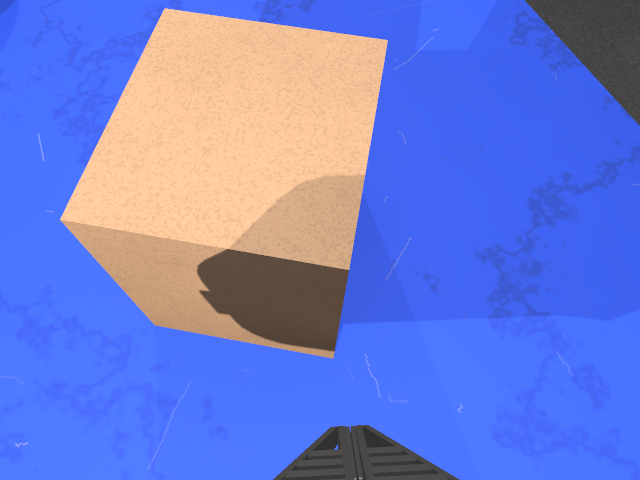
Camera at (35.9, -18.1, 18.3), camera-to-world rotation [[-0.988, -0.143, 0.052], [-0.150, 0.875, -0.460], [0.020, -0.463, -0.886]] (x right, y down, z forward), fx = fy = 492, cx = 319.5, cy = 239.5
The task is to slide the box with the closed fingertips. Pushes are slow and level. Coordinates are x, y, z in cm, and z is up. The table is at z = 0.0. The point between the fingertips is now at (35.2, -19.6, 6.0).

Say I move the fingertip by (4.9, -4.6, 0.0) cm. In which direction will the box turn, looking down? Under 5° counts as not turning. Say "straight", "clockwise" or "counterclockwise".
clockwise

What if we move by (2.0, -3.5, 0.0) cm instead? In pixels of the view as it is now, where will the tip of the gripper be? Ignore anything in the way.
(292, 286)

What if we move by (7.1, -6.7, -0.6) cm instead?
(152, 173)
